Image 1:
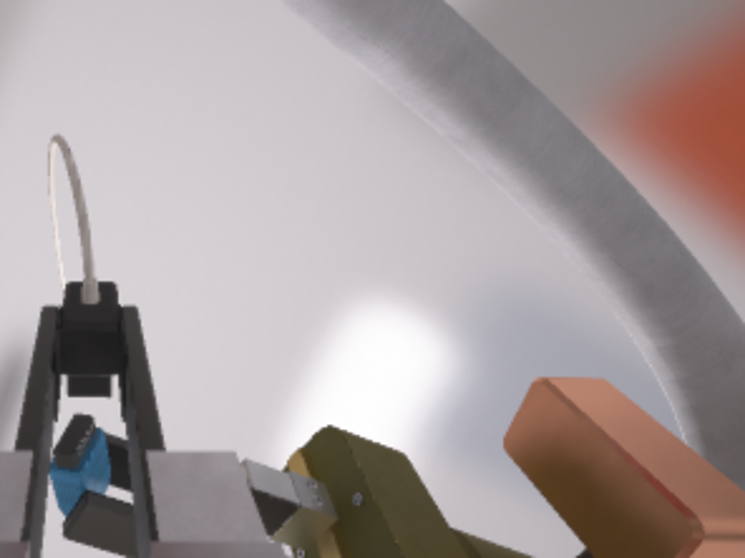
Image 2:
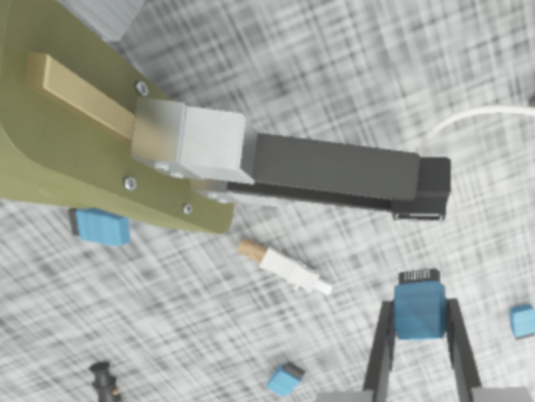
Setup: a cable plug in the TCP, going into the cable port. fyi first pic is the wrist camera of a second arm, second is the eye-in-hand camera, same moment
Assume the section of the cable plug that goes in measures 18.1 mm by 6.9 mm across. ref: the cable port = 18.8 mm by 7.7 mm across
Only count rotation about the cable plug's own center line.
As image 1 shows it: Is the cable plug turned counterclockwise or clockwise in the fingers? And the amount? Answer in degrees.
21 degrees clockwise
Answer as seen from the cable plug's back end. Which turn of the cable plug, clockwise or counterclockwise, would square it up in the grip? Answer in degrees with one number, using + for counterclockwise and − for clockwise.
-21
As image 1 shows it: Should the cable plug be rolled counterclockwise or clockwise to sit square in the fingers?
Counterclockwise
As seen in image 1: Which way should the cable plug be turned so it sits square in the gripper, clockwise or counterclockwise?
Counterclockwise
